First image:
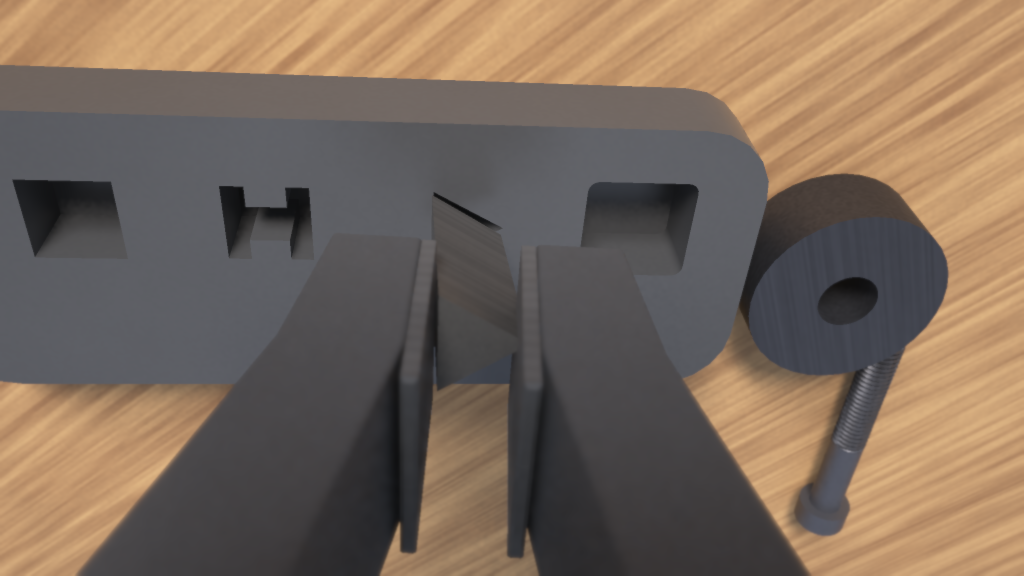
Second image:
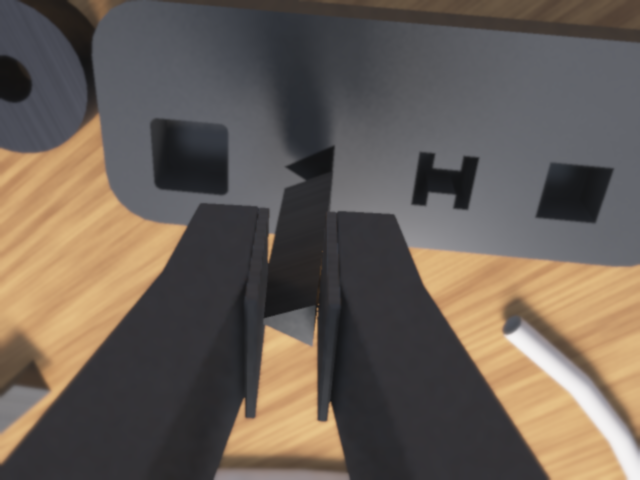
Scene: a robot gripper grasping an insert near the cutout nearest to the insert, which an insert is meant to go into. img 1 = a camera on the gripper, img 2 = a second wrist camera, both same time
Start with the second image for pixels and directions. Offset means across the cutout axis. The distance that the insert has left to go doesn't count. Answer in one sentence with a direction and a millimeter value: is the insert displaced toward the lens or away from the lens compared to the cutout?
It is displaced 2.1 mm away from the lens.
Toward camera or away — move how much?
2.1 mm toward the camera.
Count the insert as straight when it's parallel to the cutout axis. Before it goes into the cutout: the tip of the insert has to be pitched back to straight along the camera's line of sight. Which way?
Away from the lens
